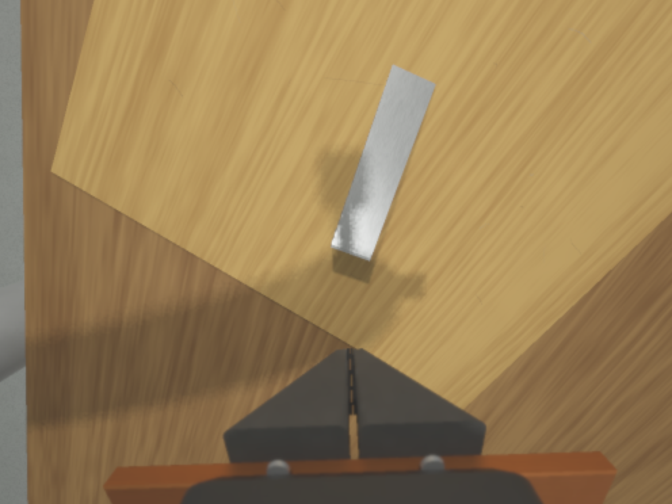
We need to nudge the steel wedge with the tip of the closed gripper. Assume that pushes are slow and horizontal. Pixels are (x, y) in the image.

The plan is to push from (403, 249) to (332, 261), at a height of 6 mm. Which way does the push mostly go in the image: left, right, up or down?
left

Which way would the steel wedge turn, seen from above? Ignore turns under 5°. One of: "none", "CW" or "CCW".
CW
